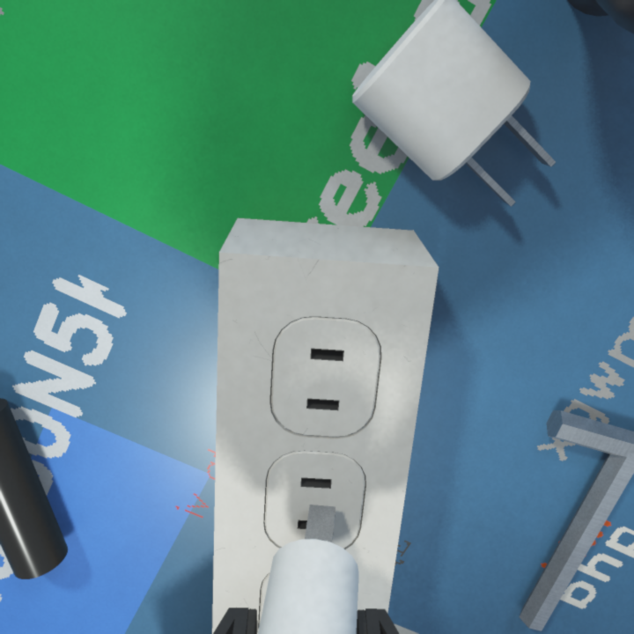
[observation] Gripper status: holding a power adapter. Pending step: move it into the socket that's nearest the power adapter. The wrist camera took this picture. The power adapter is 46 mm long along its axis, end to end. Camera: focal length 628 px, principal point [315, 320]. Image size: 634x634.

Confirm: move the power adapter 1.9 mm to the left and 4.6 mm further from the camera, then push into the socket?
No. That move goes the wrong way. Tilt the power adapter's tail end 6 degrees to the right and 7 degrees nearer to the camera, pivoting on its leading end. Roll it 3 degrees clockwise, as seen from its tail end. Shift the power adapter 1.9 mm to the left and 4.6 mm nearer to the camera. Then slide it straight in.
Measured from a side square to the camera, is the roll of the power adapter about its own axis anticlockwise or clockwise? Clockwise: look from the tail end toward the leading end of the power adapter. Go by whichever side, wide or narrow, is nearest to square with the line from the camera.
anticlockwise
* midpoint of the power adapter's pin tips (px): [322, 525]
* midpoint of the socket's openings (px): [314, 504]
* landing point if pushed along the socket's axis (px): [322, 519]
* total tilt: 10 degrees
